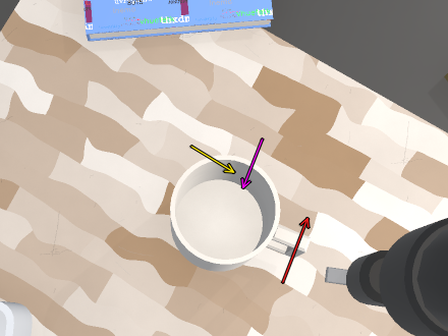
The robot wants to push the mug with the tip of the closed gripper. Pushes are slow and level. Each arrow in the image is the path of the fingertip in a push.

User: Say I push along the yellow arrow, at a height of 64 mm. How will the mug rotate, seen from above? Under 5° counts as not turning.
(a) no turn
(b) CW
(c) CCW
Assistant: b
